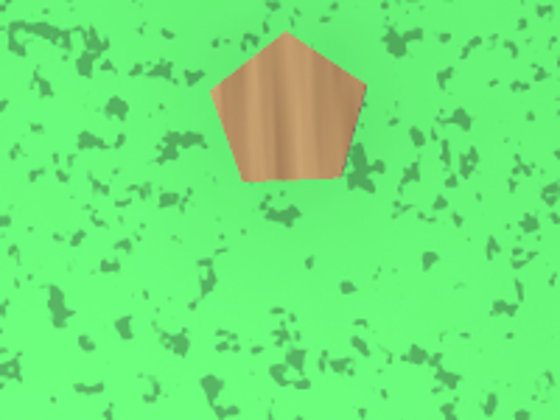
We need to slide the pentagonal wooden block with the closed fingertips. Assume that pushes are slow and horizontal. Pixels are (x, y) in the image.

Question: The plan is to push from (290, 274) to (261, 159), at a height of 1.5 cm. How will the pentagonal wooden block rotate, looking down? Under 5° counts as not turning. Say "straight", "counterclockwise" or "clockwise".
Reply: clockwise

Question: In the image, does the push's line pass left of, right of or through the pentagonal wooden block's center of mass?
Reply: Left of it

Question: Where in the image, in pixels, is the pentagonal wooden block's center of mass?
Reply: (291, 114)
